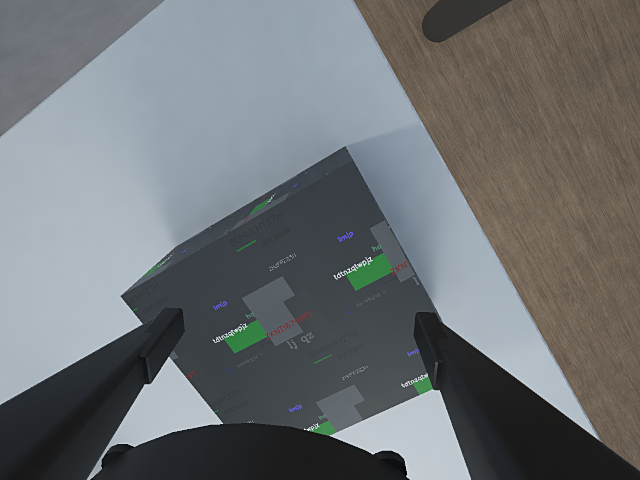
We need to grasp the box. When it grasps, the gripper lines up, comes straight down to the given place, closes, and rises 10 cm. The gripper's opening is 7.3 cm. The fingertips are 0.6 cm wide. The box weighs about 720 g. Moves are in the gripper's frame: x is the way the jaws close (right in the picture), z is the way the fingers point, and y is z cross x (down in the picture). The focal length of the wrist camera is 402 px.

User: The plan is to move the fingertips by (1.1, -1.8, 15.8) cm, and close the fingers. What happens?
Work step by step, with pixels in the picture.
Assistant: Open fingertips: (278, 179) and (386, 180)
Their height above the table: 6.5 cm
Way in: clear.
The fingers overlap it by 3.4 cm from their tips.
They meet a corner or a slope.
That's too steep for friction to hold.
Answer: It slips out as the fingers close.

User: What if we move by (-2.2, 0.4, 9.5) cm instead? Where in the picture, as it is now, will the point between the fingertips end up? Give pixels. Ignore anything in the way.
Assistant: (271, 240)

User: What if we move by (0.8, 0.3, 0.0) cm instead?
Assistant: (323, 330)

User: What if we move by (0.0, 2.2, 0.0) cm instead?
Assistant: (299, 380)

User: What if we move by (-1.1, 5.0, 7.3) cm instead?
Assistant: (288, 335)
